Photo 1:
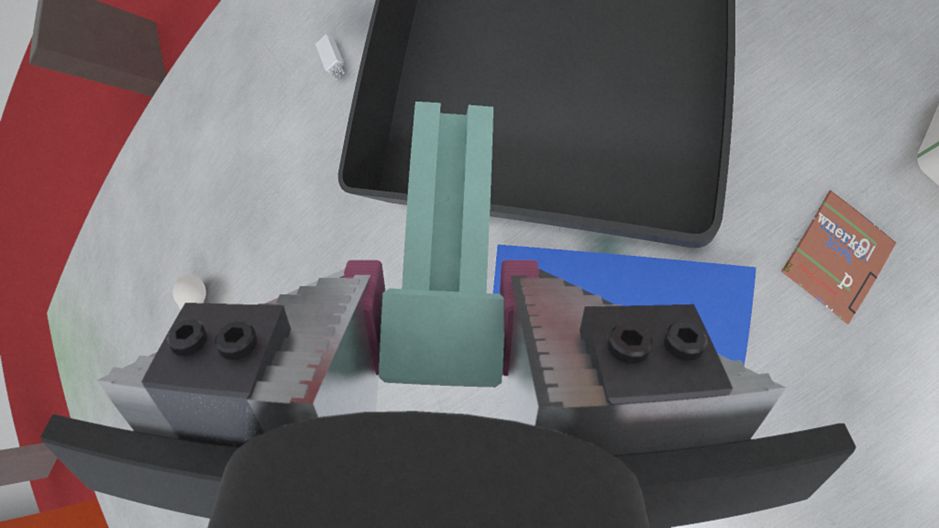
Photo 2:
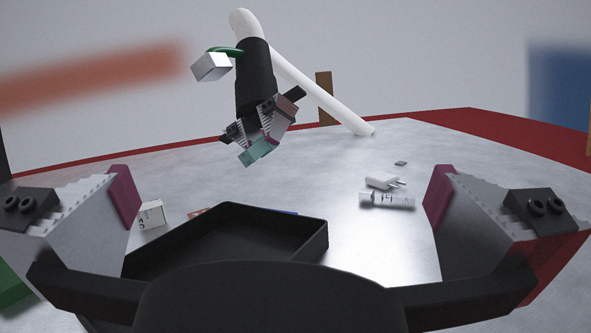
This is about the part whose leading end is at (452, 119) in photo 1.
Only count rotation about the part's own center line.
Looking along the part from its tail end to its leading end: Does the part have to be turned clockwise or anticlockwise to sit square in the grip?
Anticlockwise
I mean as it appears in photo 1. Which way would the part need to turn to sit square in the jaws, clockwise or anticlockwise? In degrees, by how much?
Anticlockwise, 5°
